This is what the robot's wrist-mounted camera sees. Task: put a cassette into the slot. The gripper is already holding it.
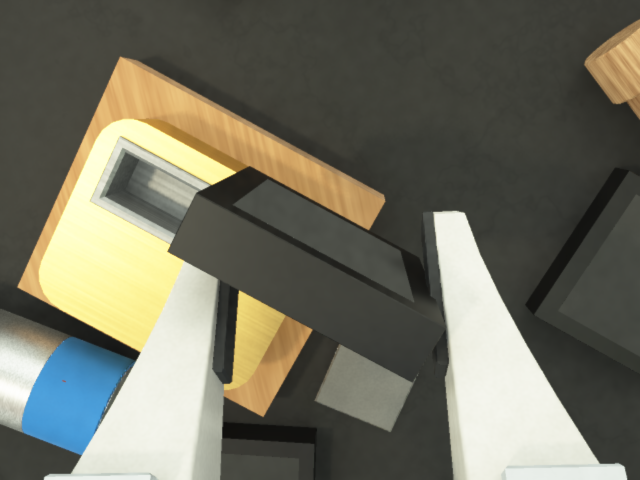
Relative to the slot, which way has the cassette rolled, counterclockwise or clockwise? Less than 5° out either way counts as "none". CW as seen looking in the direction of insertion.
none
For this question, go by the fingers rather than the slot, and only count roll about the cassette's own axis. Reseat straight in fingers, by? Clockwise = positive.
-32°
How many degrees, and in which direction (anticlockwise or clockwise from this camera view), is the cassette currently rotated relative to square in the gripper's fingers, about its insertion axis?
32°, clockwise
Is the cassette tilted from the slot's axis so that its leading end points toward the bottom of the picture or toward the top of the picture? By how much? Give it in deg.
0°
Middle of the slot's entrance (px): (193, 217)
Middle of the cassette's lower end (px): (324, 231)
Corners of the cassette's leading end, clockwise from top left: (250, 165), (419, 257), (396, 296), (229, 206)
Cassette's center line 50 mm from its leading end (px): (307, 287)
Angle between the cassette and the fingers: 48°
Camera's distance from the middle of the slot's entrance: 18.0 cm
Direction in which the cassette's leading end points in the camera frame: [0.06, -0.20, 0.98]
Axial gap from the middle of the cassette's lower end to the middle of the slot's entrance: 18 mm
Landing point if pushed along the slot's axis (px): (328, 219)
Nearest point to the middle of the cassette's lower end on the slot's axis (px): (175, 229)
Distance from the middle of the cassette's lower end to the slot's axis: 37 mm
